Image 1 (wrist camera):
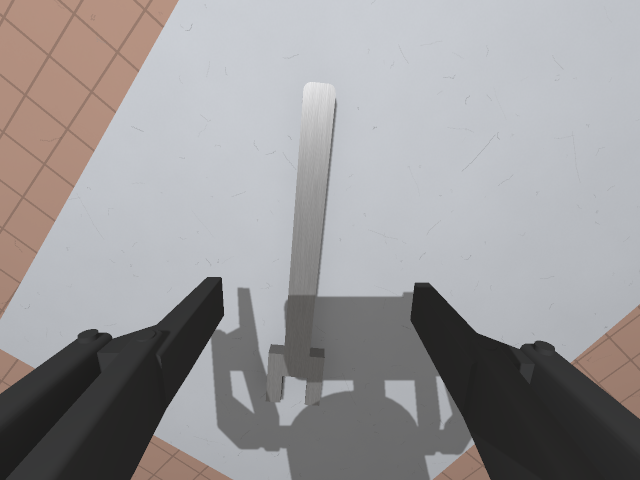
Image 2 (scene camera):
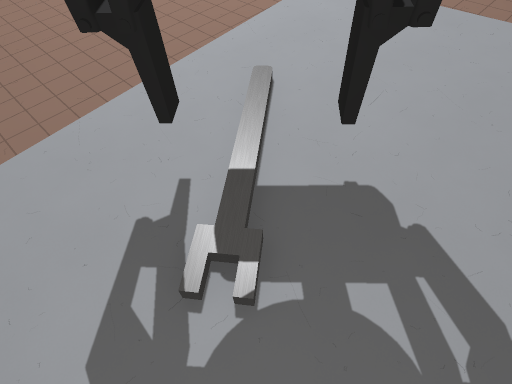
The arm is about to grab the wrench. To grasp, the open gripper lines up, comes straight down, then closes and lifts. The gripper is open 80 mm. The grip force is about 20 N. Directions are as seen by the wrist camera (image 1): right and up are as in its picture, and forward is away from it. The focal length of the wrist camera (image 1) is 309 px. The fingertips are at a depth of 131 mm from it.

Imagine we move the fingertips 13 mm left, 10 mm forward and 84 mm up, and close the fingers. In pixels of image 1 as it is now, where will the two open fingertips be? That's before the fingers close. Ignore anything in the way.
[201, 108] and [377, 113]

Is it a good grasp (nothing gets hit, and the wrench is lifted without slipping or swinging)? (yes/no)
yes

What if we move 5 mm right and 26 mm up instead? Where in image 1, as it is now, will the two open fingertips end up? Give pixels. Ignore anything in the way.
[234, 235] and [424, 240]

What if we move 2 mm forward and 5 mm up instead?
[224, 285] and [410, 290]

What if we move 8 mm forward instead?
[228, 293] and [407, 298]

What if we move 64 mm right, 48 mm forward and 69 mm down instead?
[359, 401] and [498, 404]

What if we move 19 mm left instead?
[178, 297] and [367, 302]
